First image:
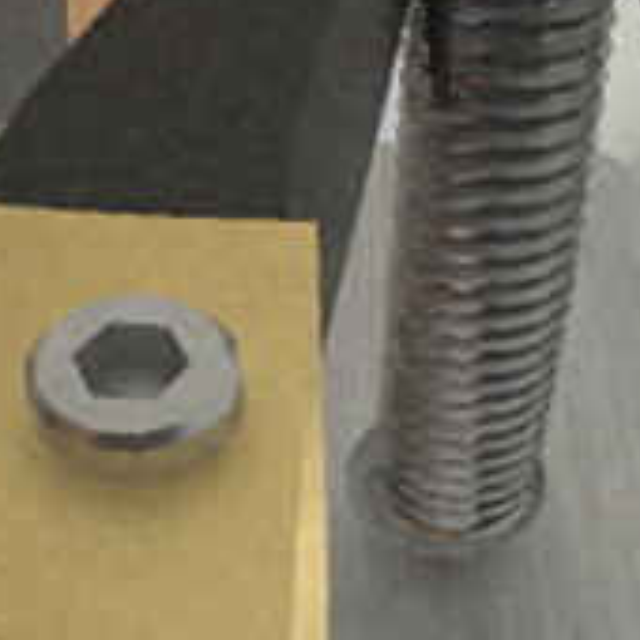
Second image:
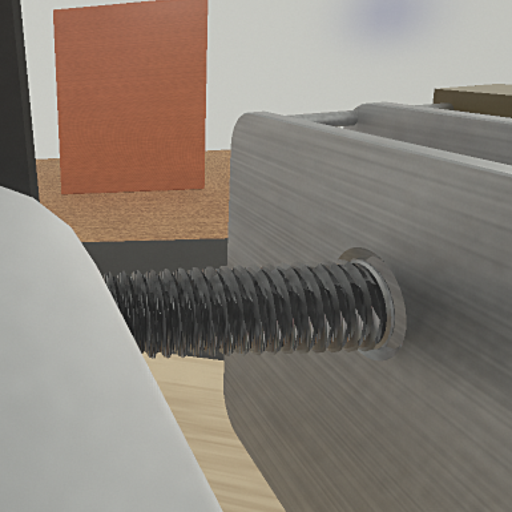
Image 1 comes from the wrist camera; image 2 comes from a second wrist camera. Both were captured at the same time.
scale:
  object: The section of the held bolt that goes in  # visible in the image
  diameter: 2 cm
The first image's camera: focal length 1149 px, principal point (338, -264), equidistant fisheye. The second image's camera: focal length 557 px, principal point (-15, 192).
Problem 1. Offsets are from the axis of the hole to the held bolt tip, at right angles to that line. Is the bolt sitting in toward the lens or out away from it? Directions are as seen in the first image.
in

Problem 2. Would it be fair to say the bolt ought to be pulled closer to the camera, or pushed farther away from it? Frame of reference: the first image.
pushed

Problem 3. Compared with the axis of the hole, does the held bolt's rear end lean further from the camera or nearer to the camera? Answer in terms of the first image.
further
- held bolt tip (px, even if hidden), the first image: (453, 485)
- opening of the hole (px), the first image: (446, 477)
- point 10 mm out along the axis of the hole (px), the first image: (453, 429)
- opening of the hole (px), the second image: (365, 302)
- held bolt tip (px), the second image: (367, 303)
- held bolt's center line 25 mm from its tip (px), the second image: (250, 309)
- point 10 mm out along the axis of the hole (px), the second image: (319, 306)
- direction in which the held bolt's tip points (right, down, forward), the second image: [0.99, -0.06, -0.08]
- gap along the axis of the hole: 0.7 mm
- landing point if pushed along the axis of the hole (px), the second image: (371, 303)
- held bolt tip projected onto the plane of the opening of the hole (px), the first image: (452, 488)
